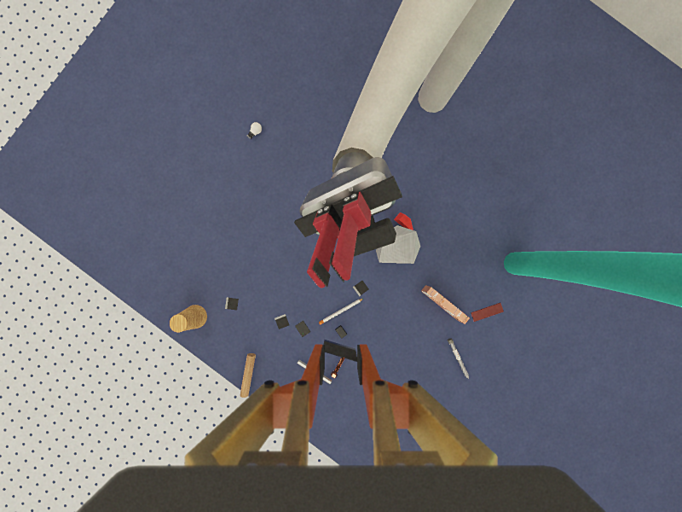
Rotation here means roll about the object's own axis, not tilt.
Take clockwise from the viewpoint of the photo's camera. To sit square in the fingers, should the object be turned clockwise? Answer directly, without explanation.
No
